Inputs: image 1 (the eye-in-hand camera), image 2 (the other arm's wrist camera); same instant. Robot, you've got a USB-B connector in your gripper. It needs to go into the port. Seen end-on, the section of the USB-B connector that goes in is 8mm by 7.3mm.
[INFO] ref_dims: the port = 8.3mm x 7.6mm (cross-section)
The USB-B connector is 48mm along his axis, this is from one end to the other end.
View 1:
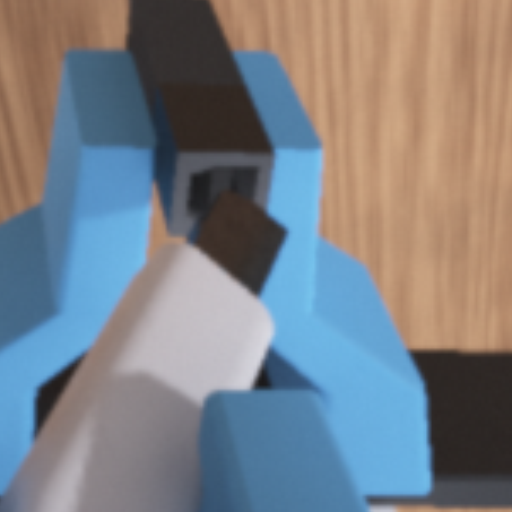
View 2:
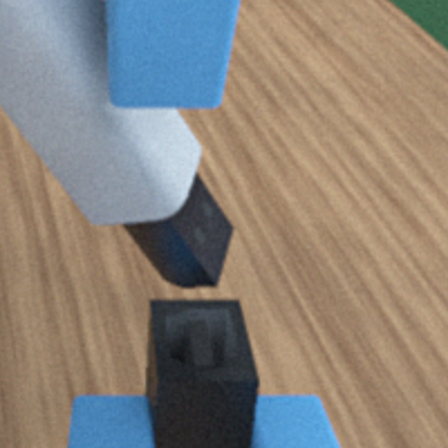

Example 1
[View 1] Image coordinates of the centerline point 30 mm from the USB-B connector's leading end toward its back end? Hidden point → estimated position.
(127, 448)

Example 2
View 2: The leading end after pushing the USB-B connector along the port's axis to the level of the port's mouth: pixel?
(194, 315)

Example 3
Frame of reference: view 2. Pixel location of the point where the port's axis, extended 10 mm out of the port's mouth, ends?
(207, 269)

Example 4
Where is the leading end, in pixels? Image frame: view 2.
(198, 260)

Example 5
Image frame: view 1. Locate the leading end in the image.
(240, 226)

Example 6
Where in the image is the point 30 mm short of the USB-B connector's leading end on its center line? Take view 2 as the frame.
(55, 58)

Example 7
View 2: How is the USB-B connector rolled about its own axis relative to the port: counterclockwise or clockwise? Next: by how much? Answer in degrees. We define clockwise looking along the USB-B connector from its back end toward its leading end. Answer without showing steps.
clockwise, 25°

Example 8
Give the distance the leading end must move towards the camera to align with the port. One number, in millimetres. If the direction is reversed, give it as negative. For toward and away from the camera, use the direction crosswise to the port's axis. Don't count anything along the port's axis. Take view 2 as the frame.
3.0

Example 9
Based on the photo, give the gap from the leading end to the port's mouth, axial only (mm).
8.4 mm

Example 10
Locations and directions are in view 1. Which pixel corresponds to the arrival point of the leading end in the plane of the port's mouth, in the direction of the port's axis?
(221, 172)

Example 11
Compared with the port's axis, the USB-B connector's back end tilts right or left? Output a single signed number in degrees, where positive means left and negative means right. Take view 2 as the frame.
31

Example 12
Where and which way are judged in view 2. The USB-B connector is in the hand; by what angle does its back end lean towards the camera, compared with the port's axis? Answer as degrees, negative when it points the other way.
8

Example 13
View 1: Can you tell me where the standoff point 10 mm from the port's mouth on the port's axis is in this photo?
(243, 261)

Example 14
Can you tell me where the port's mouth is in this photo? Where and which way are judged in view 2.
(201, 337)

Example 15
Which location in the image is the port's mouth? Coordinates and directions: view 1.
(221, 195)
